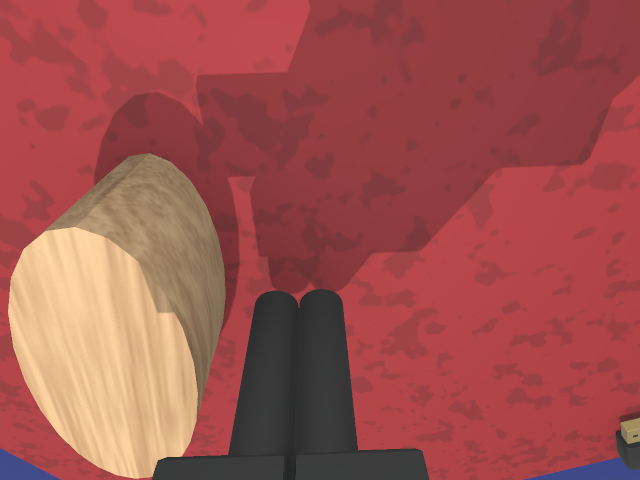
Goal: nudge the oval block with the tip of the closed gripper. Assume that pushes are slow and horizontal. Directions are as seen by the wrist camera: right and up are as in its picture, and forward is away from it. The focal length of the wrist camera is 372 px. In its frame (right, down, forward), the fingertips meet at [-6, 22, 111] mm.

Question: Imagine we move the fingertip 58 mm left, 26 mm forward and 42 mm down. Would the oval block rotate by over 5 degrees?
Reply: Yes
